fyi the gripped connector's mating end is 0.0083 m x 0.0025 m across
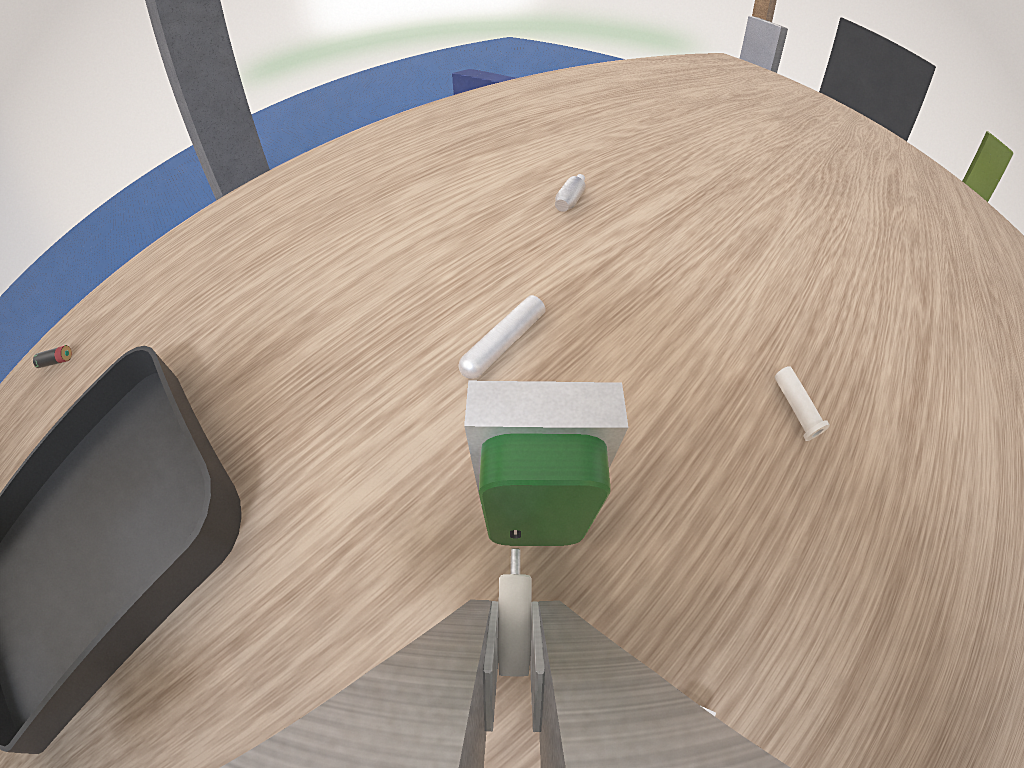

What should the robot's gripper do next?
It's lined up and straight, so guide it straight in.
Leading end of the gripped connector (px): (515, 551)
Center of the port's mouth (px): (515, 534)
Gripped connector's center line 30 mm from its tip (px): (514, 665)
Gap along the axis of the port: 5 mm
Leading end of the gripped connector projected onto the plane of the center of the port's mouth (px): (516, 534)
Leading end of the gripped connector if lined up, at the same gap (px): (515, 551)
